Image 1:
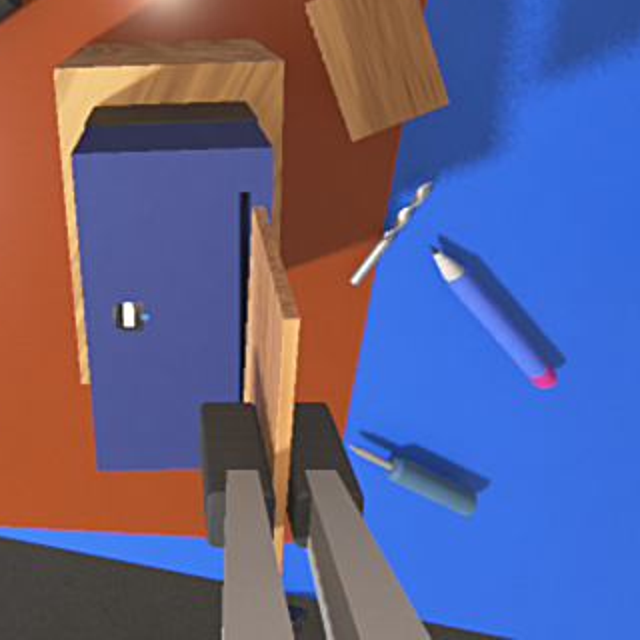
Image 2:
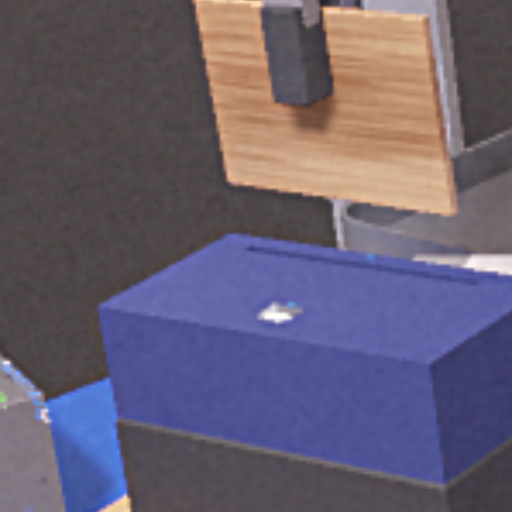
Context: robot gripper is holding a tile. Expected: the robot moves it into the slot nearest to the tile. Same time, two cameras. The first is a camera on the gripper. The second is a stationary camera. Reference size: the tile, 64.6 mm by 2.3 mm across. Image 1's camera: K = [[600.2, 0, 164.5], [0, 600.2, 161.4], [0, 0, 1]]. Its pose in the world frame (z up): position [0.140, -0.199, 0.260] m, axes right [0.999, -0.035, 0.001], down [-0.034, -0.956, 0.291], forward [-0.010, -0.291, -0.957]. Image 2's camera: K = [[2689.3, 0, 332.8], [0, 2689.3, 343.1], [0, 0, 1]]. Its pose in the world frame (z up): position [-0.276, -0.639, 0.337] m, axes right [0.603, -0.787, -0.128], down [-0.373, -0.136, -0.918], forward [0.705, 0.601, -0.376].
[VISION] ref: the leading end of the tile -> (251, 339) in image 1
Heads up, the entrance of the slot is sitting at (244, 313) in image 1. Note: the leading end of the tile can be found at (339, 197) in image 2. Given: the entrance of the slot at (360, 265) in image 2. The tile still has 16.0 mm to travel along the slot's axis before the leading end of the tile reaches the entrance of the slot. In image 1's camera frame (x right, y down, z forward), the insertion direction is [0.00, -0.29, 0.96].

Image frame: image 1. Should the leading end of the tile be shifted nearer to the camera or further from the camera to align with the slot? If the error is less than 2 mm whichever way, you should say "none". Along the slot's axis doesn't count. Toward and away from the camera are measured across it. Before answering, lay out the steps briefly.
Image 1: leading end at (251, 339), slot at (244, 313)
Image 2: leading end at (339, 197), slot at (360, 265)
Let g be the gap along the axis, d the offset away from image 1's camera, and s the offset to the right in image 1
s ≈ 0.2 mm
In image 1 it looks 6.0 mm out along the axis: 0.53 g + 0.85 d = 6.0
In image 2 it looks 15.5 mm out along the axis: 0.94 g - 0.16 d + 0.31 s = 15.5
Solving: g = 15.9 mm, d = -2.9 mm
So: further
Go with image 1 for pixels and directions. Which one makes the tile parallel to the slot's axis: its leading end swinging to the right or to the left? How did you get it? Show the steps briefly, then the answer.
Leading end at (251, 339)
30 mm back along its center line: (268, 436)
If it were straight, that would be at (275, 436)
The difference has a component of 7.0 px to the left
At about 5.64 px/mm, that's 7.0 / 5.64 = 1.2 mm
Its back end leans asin(1.2 / 30) = 2° that way, so its leading end points to the right
So: left
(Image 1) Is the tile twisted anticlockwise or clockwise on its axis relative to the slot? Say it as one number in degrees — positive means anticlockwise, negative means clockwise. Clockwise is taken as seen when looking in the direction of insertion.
-2
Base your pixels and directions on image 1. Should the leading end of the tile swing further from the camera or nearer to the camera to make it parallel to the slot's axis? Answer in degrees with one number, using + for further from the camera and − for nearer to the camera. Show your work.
Leading end at (251, 339)
30 mm back along its center line: (268, 436)
If it were straight, that would be at (275, 436)
The difference has a component of 1.8 px nearer to the camera
At about 4.63 px/mm, that's 1.8 / 4.63 = 0.4 mm
Its back end leans asin(0.4 / 30) = 1° that way, so its leading end points further from the camera
So: -1
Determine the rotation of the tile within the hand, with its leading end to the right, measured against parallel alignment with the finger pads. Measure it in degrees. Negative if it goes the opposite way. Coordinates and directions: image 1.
+2
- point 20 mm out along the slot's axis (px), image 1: (255, 361)
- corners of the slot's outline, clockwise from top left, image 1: (238, 191), (250, 191), (249, 419), (238, 420)
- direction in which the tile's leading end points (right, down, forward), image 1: [0.04, -0.29, 0.96]
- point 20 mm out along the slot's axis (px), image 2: (348, 180)
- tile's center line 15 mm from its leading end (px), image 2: (329, 134)
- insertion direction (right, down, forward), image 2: [0.13, 0.92, 0.38]
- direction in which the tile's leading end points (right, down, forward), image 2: [0.16, 0.90, 0.40]
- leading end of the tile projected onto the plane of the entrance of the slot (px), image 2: (348, 264)
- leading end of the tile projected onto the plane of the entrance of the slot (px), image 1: (242, 303)
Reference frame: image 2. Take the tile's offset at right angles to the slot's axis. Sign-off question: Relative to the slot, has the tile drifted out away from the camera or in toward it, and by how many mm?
Out away from the camera, 1.5 mm
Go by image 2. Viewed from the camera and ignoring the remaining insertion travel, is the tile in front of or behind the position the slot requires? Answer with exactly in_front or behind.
behind
